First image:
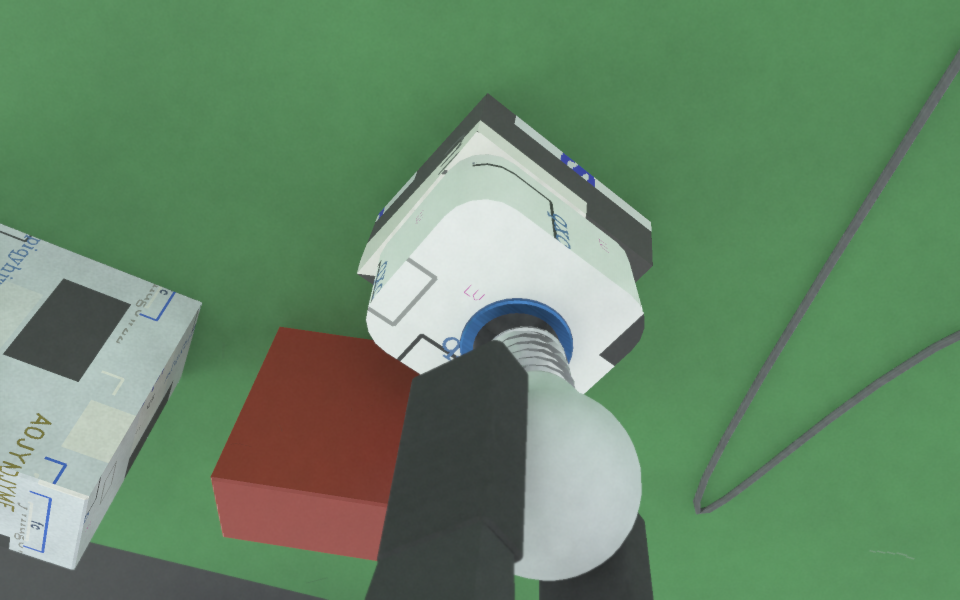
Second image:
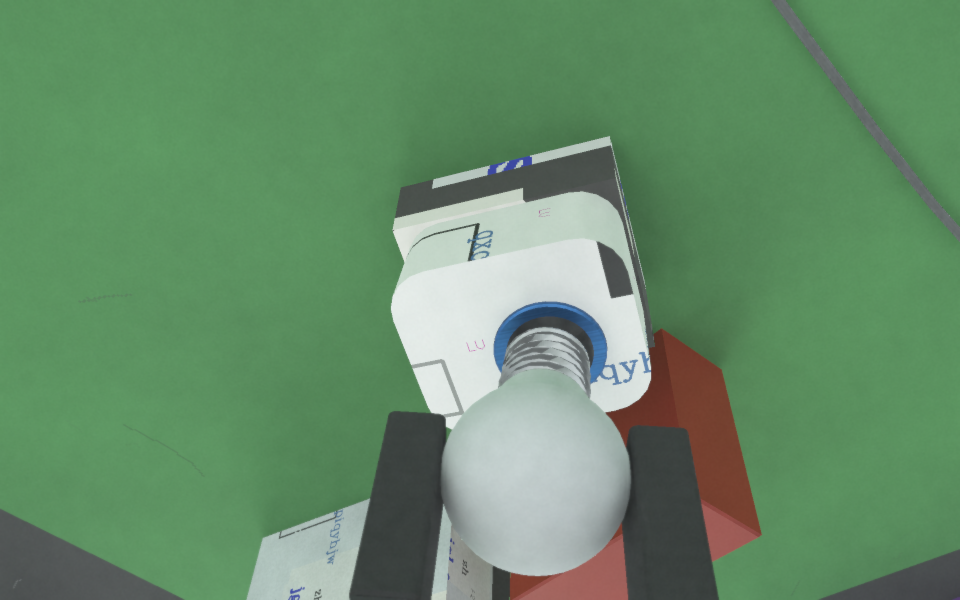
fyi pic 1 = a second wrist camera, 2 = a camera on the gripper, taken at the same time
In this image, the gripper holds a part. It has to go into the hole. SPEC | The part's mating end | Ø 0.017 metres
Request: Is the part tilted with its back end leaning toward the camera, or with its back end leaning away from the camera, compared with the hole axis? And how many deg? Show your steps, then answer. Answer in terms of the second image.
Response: Leading end at (547, 363)
50 mm back along its center line: (528, 538)
If it were straight, that would be at (538, 566)
The difference has a component of 24.9 px toward the camera
At about 5.02 px/mm, that's 24.9 / 5.02 = 5.0 mm
Its back end leans asin(5.0 / 50) = 6° that way, so its leading end points away from the camera
Answer: toward, 6°

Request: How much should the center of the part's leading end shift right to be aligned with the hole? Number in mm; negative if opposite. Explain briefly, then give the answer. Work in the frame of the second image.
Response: Leading end at (547, 363), hole at (549, 353)
Gap along the axis ≈ 6.1 mm
Pushed straight in, it lands at (547, 346)
Its miss has a component of 2.4 px left
Scale that way ≈ 5.05 px/mm
Offset = 2.4 / 5.05 = 0.5 mm
Answer: 0.5

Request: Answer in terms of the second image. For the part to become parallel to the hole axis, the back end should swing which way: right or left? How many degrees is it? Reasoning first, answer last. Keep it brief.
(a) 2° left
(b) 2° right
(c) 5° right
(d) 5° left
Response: Leading end at (547, 363)
50 mm back along its center line: (528, 538)
If it were straight, that would be at (538, 566)
The difference has a component of 10.9 px left
At about 7.12 px/mm, that's 10.9 / 7.12 = 1.5 mm
Its back end leans asin(1.5 / 50) = 2° that way, so its leading end points right
Answer: b

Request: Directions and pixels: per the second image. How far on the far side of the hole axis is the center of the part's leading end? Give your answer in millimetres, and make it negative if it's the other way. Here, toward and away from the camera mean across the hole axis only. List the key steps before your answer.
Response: The second image: leading end at (547, 363), hole at (549, 353)
The first image: leading end at (523, 362), hole at (516, 349)
Let g be the gap along the axis, d the offset away from the second image's camera, and s the offset to the right in the second image
s ≈ -0.5 mm
In the second image it looks 2.0 mm out along the axis: 0.56 g + 0.83 d = 2.0
In the first image it looks 1.2 mm across the axis (right is positive): -0.85 d + 0.53 s = 1.2
Solving: g = 6.1 mm, d = -1.7 mm
Answer: -1.7
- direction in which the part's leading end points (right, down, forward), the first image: [-0.05, -0.45, 0.89]
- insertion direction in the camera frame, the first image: [0.01, -0.53, 0.85]
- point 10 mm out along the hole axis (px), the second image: (548, 383)
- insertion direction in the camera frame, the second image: [0.09, -0.51, 0.85]
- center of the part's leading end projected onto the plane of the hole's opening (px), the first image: (522, 344)

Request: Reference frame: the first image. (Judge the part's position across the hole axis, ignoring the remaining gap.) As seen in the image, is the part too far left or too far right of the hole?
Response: Too far right

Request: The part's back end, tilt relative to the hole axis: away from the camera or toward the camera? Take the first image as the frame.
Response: toward

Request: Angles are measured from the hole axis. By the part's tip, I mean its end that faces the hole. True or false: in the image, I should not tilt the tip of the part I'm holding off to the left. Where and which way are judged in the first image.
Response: True

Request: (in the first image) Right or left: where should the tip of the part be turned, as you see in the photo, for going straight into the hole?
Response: right
